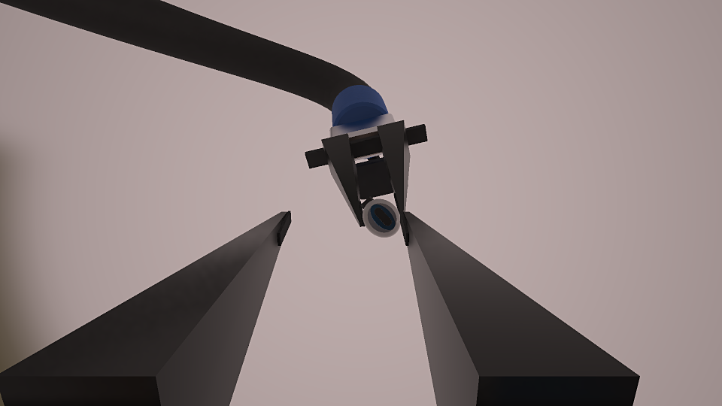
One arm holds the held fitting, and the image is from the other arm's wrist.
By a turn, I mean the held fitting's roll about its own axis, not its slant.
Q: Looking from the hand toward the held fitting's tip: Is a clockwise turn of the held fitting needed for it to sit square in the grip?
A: no
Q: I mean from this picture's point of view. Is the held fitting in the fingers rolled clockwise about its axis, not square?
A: no
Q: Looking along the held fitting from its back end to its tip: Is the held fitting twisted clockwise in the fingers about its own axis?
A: yes
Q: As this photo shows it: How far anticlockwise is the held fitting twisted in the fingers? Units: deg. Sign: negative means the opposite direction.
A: 30
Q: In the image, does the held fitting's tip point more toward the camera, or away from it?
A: toward
